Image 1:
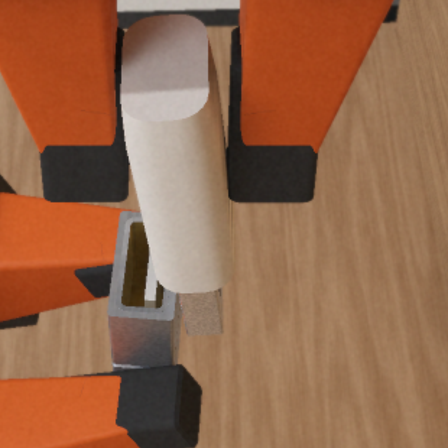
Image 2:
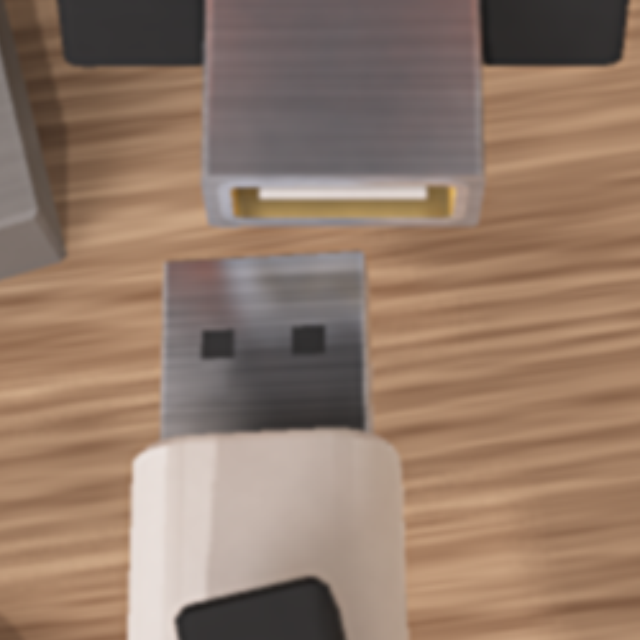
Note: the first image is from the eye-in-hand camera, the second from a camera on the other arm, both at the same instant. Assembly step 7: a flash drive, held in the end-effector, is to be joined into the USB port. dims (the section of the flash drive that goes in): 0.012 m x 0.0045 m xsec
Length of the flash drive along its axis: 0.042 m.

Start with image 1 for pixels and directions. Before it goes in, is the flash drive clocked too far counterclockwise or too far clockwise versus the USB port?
counterclockwise
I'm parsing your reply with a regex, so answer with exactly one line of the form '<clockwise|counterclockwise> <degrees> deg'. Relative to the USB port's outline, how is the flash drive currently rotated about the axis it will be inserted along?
counterclockwise 5 deg
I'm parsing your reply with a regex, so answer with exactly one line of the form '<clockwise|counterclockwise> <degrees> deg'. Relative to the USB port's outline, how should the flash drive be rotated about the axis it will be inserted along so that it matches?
clockwise 5 deg
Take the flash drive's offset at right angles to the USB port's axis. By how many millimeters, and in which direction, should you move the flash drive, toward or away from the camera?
5.2 mm away from the camera
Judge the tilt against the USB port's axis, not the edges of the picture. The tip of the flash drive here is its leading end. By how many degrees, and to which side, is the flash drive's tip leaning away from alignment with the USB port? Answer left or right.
6 degrees, right
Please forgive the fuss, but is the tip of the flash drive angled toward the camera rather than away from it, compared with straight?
Yes
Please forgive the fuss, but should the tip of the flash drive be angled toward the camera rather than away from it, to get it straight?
No
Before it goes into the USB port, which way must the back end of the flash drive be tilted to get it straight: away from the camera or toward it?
The back end must be tilted 2° toward the camera.
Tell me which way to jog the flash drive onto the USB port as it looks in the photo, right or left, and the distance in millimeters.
Left, 7.4 millimeters
